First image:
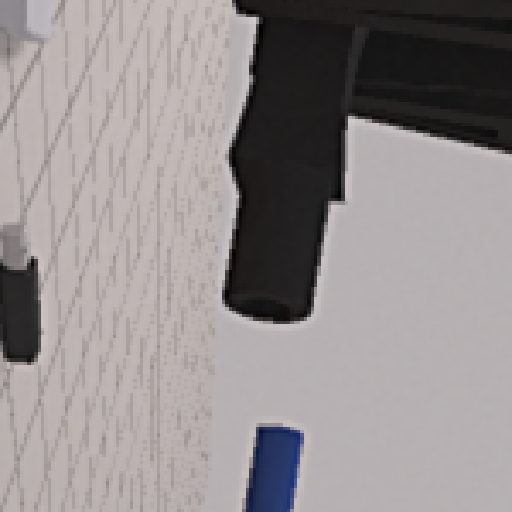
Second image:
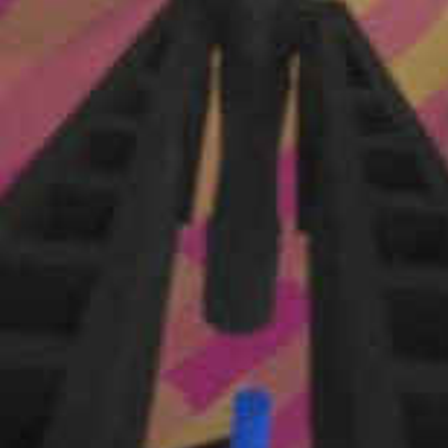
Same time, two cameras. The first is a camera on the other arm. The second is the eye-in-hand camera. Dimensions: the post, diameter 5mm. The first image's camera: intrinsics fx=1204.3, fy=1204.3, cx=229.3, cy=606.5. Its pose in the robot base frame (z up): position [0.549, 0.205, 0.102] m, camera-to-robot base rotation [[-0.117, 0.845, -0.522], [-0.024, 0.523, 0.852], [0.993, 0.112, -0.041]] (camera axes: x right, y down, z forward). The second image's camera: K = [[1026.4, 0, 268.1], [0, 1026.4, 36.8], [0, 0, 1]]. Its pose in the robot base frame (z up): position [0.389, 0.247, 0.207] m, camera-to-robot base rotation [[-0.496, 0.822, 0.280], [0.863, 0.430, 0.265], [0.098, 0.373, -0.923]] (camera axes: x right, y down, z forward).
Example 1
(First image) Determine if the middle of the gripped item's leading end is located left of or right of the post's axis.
left
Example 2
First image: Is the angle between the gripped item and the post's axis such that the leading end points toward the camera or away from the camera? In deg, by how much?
0°
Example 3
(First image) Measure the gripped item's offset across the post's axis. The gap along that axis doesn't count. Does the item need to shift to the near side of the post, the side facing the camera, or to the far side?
far
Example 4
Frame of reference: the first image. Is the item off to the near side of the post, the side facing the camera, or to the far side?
near
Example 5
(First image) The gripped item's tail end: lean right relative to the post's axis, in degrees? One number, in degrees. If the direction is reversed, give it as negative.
0
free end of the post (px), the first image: (280, 431)
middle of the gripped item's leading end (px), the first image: (266, 308)
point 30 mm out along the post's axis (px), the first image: (324, 157)
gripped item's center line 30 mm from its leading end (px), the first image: (311, 34)
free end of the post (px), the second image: (252, 401)
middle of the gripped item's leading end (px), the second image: (238, 312)
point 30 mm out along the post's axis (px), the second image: (268, 210)
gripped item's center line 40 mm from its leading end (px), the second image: (258, 31)
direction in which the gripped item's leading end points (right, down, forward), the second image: [-0.07, 0.91, 0.41]
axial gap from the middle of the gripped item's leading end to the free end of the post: 12.0 mm
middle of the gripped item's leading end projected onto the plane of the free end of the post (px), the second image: (232, 383)
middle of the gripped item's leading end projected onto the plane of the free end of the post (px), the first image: (247, 420)
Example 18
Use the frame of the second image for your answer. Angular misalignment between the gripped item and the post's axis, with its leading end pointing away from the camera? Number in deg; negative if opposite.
0
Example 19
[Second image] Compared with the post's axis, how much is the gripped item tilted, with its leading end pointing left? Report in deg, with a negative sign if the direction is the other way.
0
